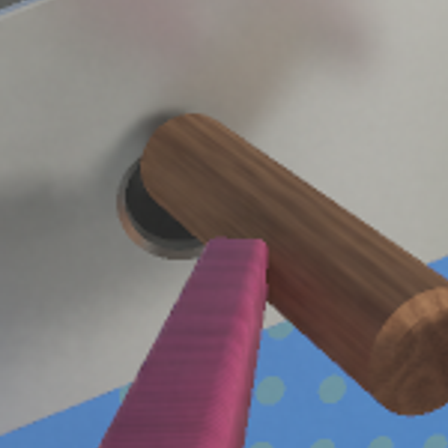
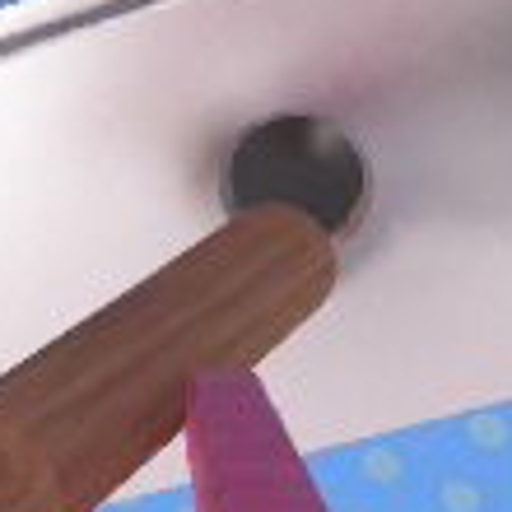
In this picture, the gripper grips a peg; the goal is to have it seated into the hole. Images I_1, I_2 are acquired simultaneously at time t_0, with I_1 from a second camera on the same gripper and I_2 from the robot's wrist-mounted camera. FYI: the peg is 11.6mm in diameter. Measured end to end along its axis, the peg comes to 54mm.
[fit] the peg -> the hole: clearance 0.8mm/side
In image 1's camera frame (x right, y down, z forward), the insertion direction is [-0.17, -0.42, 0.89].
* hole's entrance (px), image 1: [180, 203]
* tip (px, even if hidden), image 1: [184, 159]
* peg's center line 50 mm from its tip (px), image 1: [414, 341]
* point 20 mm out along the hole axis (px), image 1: [187, 274]
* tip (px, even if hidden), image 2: [284, 257]
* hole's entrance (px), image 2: [295, 184]
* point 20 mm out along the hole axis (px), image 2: [289, 253]
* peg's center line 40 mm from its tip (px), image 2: [77, 418]
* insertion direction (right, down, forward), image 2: [0.17, -0.42, 0.89]
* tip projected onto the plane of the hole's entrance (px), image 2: [285, 248]
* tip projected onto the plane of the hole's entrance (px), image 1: [183, 151]
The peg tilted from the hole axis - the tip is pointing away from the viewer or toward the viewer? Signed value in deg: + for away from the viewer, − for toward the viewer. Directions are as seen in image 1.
-1
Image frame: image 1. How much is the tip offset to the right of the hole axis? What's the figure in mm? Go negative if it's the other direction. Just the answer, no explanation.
+1.0
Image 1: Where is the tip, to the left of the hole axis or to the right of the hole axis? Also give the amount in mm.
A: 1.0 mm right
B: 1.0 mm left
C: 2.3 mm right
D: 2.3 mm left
A
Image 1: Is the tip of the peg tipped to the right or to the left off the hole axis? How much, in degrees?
left, 20°
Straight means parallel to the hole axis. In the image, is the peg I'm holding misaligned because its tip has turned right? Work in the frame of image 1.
No
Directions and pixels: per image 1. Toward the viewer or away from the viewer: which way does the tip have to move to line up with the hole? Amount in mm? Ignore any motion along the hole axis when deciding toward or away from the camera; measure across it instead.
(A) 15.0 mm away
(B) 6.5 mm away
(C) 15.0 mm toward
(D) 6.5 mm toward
B
